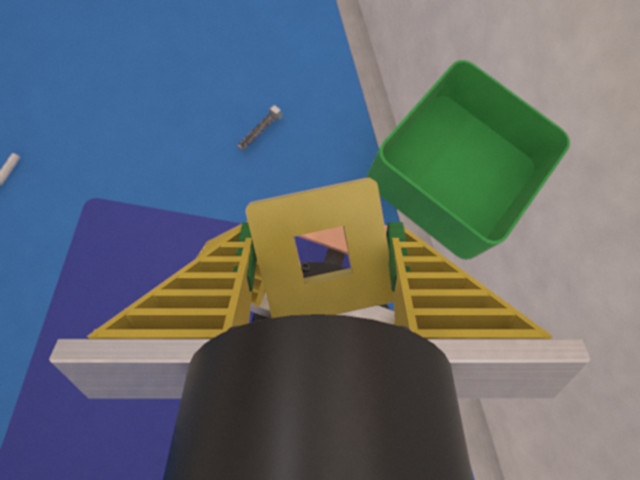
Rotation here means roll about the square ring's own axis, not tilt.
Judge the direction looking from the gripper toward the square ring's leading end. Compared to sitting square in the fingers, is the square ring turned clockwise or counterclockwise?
counterclockwise
